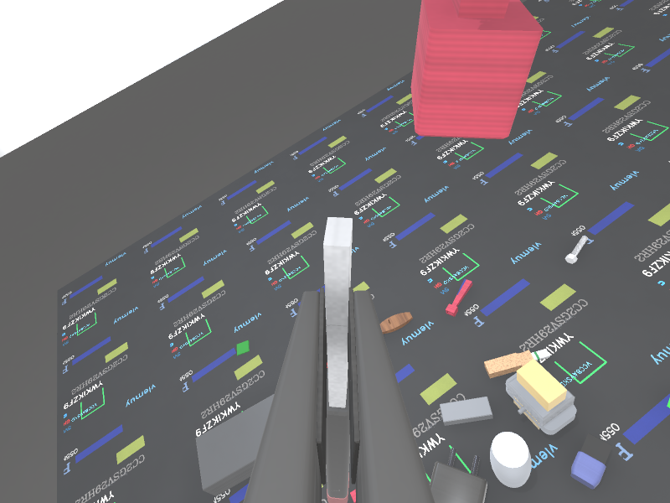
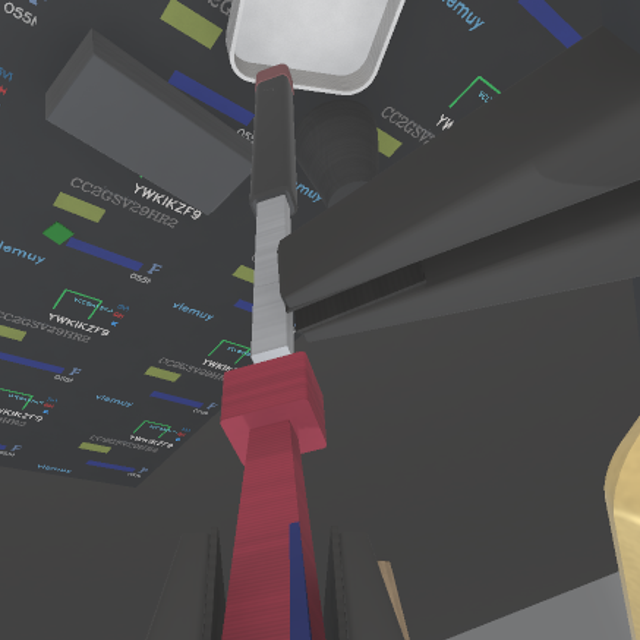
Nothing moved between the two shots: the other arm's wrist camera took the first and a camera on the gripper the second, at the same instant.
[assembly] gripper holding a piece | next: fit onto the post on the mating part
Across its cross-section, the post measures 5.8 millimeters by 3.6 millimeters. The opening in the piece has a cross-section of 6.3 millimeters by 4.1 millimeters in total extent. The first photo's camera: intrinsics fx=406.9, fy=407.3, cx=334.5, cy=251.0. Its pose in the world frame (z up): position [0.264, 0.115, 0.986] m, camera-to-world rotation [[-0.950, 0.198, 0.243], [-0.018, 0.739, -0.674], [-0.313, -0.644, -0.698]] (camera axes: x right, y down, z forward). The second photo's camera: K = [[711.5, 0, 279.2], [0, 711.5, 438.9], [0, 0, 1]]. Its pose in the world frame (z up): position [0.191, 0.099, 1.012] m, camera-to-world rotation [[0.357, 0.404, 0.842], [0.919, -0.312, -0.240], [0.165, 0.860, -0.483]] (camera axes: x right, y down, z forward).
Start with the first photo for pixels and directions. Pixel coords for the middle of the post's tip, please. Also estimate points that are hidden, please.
(338, 231)
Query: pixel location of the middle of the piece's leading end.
(454, 111)
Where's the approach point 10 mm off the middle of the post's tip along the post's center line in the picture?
(338, 169)
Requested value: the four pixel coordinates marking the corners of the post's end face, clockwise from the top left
(327, 216), (352, 218), (350, 246), (323, 245)
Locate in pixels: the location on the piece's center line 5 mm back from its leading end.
(466, 55)
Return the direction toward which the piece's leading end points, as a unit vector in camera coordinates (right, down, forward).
[0.01, 0.71, 0.71]
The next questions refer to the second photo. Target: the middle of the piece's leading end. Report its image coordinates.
(274, 384)
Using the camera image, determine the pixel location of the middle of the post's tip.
(272, 359)
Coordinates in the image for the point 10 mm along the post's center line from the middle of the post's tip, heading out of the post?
(272, 404)
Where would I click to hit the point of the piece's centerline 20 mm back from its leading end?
(274, 514)
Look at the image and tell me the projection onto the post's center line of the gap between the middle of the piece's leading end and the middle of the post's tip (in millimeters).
19.8
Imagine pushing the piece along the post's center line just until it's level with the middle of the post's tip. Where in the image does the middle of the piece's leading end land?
(274, 291)
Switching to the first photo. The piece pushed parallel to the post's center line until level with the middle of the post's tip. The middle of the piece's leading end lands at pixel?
(423, 258)
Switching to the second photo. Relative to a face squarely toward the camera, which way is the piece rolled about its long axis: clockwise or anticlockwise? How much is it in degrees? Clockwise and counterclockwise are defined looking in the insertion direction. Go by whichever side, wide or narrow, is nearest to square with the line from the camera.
19° anticlockwise
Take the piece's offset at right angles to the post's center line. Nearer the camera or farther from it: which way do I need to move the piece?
Farther from it.
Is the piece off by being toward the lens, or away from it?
Toward the lens, 12.1 mm.
